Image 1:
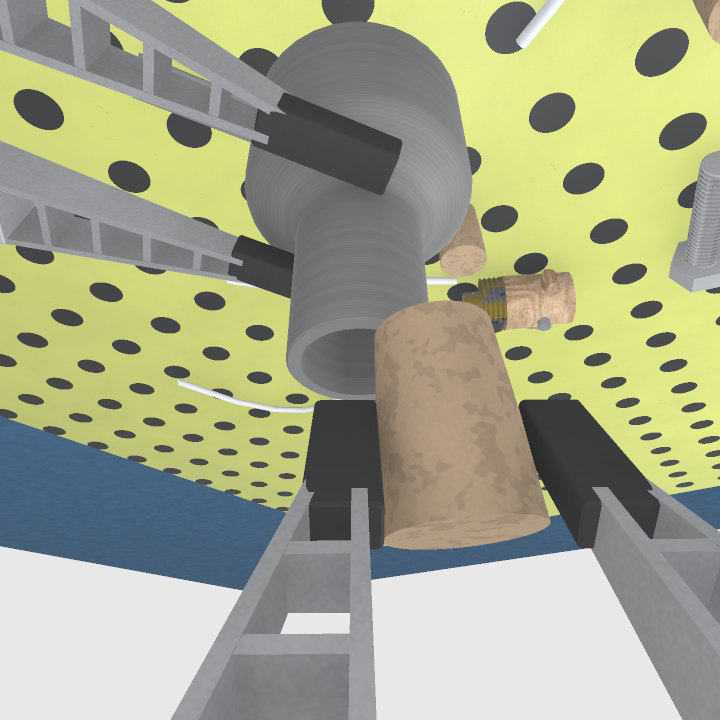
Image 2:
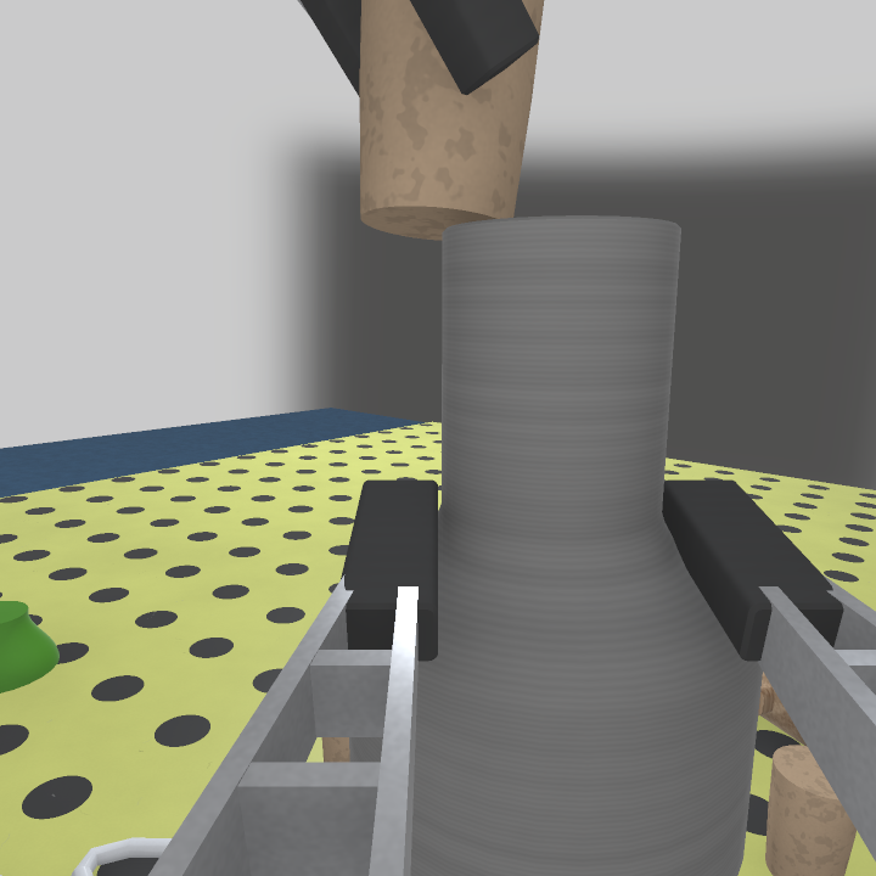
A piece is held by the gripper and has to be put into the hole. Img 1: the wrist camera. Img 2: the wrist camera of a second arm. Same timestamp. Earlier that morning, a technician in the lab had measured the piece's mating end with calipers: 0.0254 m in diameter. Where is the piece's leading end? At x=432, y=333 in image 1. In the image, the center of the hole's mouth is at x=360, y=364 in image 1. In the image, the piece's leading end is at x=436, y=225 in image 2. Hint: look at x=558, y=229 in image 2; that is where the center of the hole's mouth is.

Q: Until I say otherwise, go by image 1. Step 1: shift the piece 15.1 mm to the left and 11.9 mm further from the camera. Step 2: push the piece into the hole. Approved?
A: Not yet. Swing the piece's rear end 4° to the left and 6° nearer to the camera, pivoting on its leading end. Then make that move, and guide it straight in.
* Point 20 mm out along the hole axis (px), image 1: x=360, y=449
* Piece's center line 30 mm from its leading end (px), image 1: x=457, y=485
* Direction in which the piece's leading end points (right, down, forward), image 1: [-0.08, -0.88, 0.47]
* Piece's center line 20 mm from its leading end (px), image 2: x=446, y=86
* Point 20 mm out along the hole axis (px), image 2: x=563, y=71
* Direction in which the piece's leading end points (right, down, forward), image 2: [-0.08, 0.99, 0.10]
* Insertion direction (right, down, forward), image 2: [0.00, 0.98, 0.20]
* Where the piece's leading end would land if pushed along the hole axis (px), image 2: x=436, y=236
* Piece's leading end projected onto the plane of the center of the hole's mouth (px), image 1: x=431, y=327

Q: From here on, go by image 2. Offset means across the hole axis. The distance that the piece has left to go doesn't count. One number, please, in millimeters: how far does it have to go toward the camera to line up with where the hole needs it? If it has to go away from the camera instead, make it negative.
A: +8.0 mm
